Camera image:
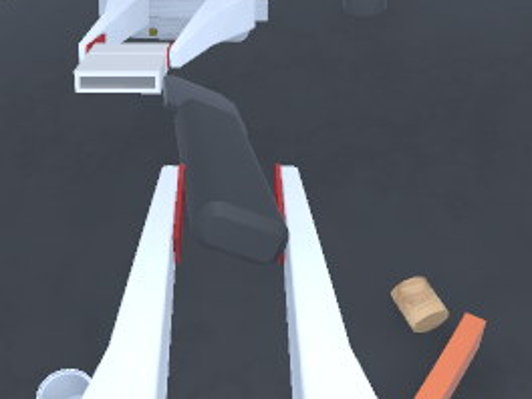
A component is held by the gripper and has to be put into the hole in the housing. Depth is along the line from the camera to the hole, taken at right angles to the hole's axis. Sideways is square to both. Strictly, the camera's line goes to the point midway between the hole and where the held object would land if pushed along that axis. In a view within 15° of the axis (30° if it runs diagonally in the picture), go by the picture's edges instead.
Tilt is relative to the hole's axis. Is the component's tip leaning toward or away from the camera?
It's leaning away from the camera.

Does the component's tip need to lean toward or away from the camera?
It needs to lean toward the camera.

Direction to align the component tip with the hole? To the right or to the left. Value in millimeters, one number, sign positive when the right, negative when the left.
-26.5

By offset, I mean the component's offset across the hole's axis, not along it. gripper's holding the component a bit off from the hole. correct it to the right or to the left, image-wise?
to the left

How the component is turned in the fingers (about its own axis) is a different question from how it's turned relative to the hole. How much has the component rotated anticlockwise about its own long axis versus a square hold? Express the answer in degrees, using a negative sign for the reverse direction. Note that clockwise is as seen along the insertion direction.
-24

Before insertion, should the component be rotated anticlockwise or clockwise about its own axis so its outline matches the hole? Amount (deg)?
24 degrees anticlockwise

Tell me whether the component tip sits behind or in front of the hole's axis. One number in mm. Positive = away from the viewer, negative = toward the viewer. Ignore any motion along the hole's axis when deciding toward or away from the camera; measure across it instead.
-12.7

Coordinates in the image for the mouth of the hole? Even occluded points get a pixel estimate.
(116, 82)

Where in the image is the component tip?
(196, 86)

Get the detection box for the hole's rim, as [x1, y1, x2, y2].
[79, 76, 155, 88]

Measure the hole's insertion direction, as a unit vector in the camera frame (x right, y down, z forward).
[-0.02, -0.33, 0.94]

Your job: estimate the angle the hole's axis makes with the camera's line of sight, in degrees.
20

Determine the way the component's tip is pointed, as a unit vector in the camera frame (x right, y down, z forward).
[-0.14, -0.28, 0.95]

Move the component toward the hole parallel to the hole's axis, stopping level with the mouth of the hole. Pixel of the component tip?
(198, 74)
